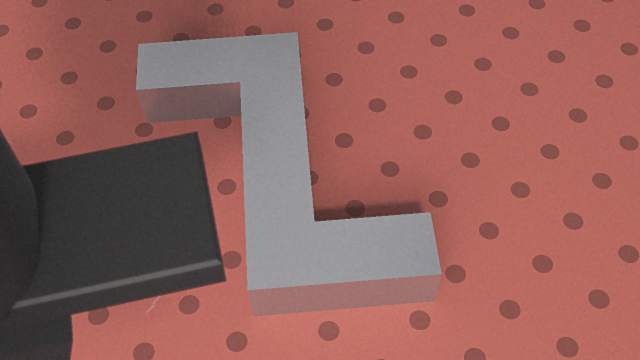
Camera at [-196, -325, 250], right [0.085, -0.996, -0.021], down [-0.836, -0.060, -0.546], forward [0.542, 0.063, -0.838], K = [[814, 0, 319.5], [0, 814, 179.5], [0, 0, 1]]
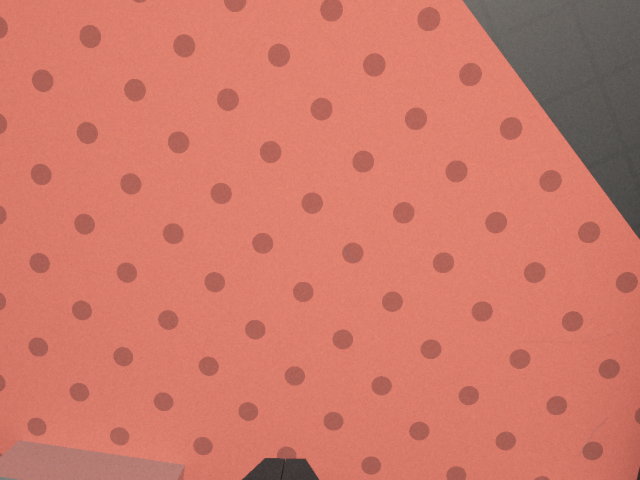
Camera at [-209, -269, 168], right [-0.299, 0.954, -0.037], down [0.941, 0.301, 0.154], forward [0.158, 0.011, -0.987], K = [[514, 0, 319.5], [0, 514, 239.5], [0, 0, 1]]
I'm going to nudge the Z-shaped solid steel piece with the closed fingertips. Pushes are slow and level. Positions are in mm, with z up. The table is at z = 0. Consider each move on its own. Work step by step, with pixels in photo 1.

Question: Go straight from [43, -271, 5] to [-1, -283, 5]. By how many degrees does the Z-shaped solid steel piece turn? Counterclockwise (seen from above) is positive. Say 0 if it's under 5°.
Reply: Center of mass: [277, 164]
Path: [250, 12] to [266, 97]
Looking along the push, its line passes 1 mm left of the center of mass.
That leaves almost no lever to turn it.
Answer: 0

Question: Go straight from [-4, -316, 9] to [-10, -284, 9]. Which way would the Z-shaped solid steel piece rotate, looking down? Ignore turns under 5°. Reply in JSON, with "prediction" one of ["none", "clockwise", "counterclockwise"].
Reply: Center of mass: [277, 164]
Path: [352, 103] to [264, 109]
Looking along the push, its line passes 26 mm right of the center of mass.
Pushing on the right turns it counterclockwise.
Answer: {"prediction": "counterclockwise"}

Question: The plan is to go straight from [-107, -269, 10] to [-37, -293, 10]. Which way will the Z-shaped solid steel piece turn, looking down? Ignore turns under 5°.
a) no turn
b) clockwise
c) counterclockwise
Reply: Center of mass: [277, 164]
Path: [180, 353] to [281, 170]
Looking along the push, its line passes 2 mm right of the center of mass.
The fingertip meets that side 62° from head-on, so it slides along it, and the force ends up right of the center of mass.
That turns it counterclockwise.
Answer: c

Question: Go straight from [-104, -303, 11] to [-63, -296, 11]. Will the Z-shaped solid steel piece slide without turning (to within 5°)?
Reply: Center of mass: [277, 164]
Path: [288, 350] to [280, 231]
The line of the push goes through the center of mass.
That leaves almost no lever to turn it.
Answer: Yes.
